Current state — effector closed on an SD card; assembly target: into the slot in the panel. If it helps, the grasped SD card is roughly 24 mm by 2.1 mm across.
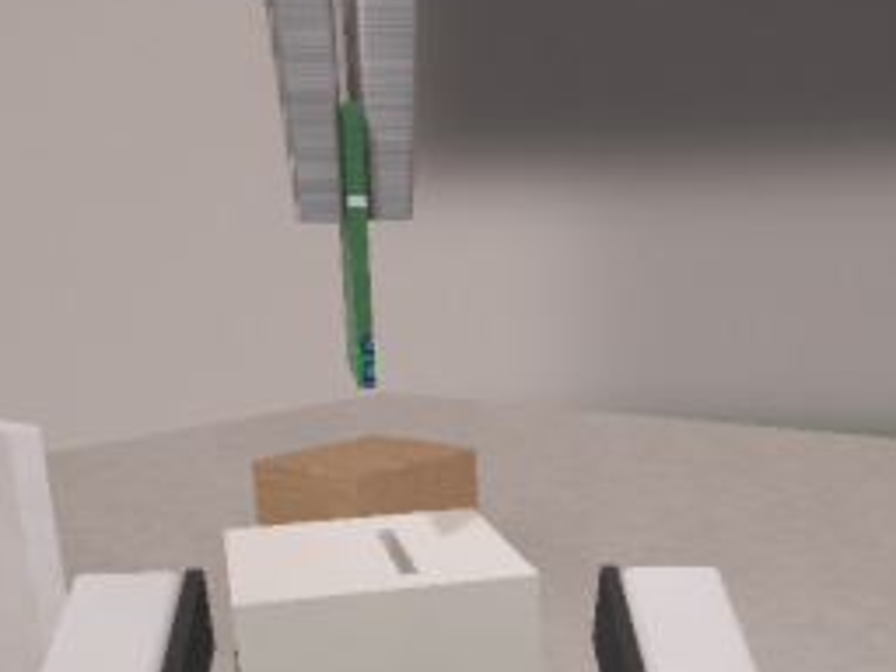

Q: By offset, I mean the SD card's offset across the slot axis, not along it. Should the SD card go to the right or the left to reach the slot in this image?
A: The right
